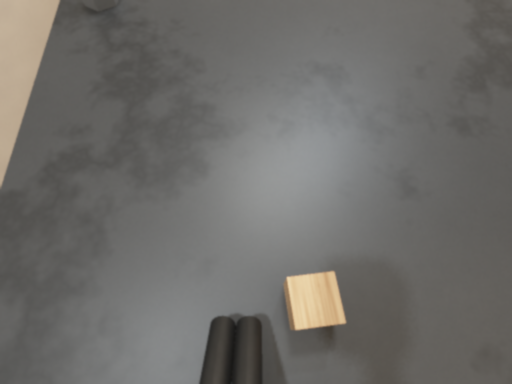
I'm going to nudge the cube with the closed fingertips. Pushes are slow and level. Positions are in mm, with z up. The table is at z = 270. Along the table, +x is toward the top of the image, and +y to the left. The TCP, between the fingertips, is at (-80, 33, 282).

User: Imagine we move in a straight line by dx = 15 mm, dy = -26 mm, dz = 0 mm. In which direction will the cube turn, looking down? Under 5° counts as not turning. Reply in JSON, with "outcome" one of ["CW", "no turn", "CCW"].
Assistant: {"outcome": "CW"}
